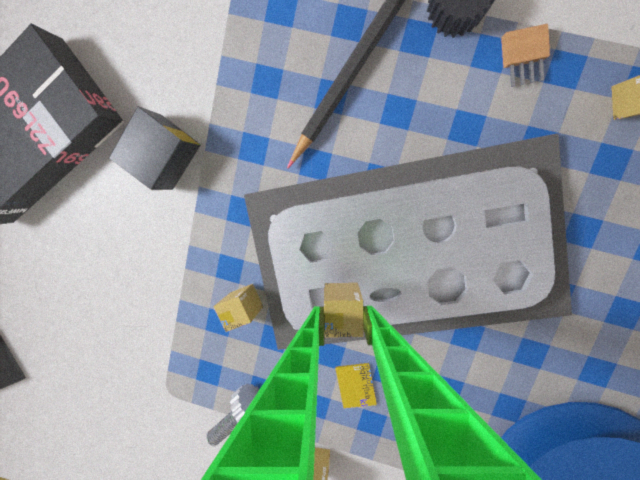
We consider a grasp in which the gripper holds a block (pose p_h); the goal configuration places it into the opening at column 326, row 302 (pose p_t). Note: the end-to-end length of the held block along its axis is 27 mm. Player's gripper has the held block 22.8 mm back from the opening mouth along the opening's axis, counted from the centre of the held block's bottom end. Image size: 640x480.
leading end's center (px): (341, 298)
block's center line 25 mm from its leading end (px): (343, 317)
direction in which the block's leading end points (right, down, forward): [0.02, -0.18, 0.98]
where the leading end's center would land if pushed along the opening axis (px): (343, 286)
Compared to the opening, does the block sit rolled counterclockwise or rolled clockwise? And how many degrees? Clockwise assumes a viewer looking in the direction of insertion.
clockwise, 9°
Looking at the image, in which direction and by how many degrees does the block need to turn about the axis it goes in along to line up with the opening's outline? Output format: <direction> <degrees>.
counterclockwise 9
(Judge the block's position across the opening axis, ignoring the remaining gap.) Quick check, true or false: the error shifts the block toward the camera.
True
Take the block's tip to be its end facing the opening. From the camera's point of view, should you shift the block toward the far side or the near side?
The far side
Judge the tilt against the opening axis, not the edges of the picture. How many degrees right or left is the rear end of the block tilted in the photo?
6° right.
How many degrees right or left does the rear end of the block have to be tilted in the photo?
6° left.
